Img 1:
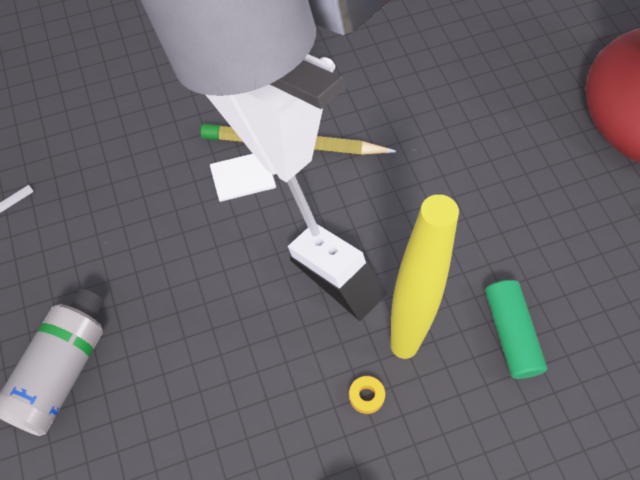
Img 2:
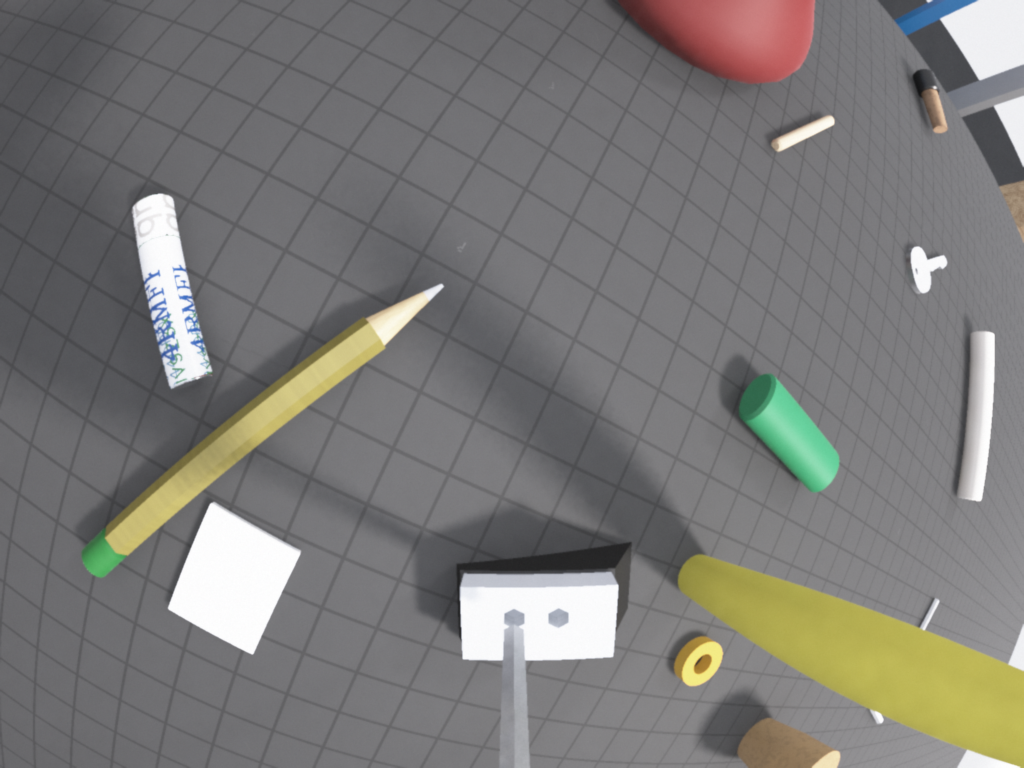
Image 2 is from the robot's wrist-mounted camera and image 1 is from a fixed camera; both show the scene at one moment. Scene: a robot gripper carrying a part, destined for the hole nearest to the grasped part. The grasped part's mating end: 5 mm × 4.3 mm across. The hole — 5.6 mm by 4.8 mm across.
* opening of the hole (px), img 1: [319, 242]
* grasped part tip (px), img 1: [315, 233]
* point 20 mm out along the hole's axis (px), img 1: [309, 216]
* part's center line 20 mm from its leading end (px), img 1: [304, 208]
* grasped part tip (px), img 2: [513, 633]
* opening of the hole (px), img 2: [514, 618]
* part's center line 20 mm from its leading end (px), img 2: [514, 689]
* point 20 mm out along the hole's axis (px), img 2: [513, 664]
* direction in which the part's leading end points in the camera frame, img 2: [0.00, -0.06, 1.00]
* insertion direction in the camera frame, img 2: [0.00, 0.00, 1.00]
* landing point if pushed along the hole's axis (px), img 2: [513, 618]
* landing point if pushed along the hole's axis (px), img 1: [319, 242]
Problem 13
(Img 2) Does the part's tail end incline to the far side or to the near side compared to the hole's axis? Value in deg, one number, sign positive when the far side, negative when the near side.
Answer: 3
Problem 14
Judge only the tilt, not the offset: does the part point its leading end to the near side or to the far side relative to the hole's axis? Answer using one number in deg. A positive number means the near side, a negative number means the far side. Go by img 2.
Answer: 3
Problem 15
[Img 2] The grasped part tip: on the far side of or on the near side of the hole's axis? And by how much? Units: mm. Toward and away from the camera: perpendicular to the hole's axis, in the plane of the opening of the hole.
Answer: 0 mm
